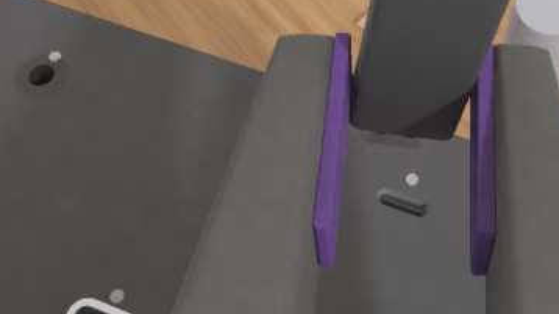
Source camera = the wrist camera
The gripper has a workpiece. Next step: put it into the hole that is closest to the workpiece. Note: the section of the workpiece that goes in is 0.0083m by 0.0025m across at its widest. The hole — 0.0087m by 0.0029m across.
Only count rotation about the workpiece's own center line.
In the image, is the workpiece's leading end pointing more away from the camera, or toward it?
away
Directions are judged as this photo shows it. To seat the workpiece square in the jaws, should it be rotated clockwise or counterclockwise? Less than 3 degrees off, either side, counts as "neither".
neither
